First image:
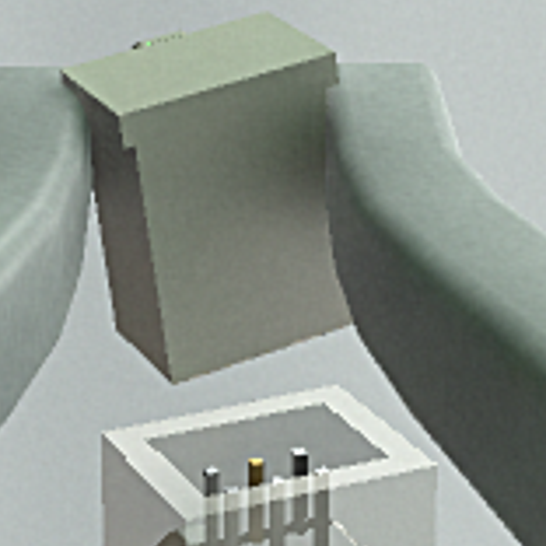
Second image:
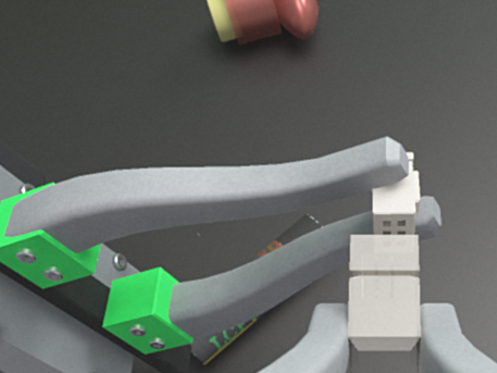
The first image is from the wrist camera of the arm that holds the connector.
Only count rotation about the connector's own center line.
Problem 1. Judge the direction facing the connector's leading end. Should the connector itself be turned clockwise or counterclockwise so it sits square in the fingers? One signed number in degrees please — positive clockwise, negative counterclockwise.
-24
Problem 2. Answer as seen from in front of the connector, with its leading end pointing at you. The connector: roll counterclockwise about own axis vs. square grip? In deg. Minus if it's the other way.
-24
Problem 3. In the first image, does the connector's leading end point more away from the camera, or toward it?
away
